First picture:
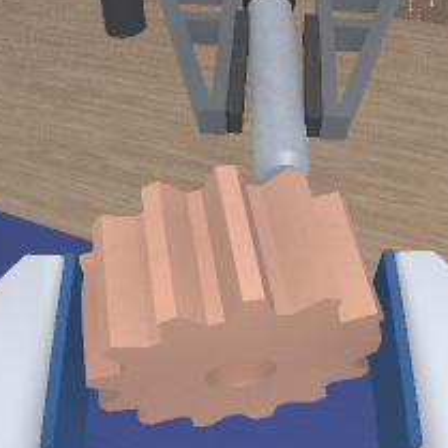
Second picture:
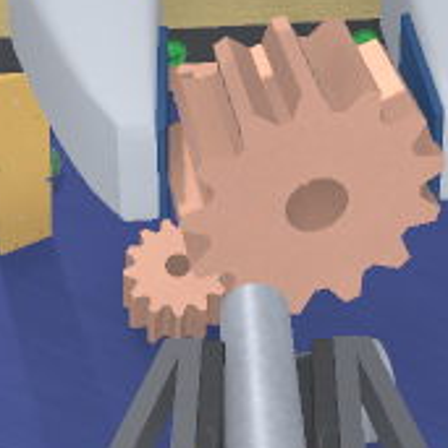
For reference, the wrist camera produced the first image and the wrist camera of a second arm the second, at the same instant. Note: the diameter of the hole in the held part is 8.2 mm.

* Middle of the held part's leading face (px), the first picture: x=218, y=255
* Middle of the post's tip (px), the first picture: x=282, y=176
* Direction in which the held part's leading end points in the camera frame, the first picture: [-0.16, -0.73, 0.66]
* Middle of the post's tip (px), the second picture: x=253, y=301
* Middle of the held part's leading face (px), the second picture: x=316, y=205
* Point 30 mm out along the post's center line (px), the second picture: x=238, y=129
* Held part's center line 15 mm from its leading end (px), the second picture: x=286, y=127
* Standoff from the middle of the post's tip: 13.3 mm
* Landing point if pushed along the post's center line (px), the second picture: x=330, y=288
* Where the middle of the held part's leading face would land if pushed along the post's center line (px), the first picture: x=218, y=172
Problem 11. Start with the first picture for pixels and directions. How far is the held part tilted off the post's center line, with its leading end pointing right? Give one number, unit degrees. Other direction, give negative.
-9
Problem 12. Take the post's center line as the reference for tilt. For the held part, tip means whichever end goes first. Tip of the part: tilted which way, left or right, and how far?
9° to the left
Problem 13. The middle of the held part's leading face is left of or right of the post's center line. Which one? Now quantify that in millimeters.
Left, 8.8 mm
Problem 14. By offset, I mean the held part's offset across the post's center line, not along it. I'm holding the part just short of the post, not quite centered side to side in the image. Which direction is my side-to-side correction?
Rightward.
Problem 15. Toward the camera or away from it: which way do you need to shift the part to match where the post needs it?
Away
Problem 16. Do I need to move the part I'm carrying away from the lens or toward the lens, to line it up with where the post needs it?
I need to move it away from the lens.
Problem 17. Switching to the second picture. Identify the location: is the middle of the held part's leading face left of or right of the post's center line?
Right
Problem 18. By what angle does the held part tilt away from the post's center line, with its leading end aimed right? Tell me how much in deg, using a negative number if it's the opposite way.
9
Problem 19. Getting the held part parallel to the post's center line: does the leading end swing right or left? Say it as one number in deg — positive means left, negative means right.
9
